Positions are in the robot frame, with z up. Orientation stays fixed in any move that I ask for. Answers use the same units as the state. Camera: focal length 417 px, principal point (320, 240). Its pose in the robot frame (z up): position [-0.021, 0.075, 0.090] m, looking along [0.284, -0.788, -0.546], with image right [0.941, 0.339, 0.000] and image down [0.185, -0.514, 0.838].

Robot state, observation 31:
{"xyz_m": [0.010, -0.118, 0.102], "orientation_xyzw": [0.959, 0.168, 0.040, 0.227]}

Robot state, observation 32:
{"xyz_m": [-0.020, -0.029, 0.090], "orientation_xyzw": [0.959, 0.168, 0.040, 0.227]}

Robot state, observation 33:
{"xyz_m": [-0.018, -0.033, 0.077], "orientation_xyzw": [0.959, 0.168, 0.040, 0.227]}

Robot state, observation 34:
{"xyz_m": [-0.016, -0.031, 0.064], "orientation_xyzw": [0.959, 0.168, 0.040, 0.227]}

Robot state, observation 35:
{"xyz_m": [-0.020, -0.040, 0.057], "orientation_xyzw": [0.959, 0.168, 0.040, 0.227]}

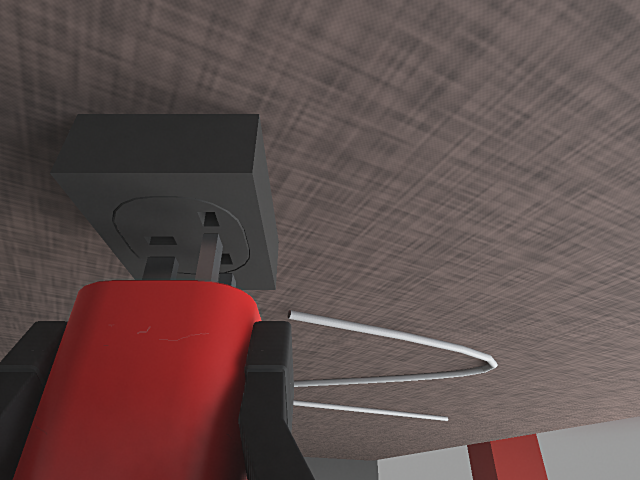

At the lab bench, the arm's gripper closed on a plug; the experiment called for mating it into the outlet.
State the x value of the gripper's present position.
-0.020 m

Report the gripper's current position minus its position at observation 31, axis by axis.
[-0.030, 0.078, -0.045]

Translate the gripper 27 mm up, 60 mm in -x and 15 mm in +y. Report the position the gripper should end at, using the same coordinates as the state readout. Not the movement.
[-0.080, -0.025, 0.084]

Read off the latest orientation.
[0.959, 0.168, 0.040, 0.227]
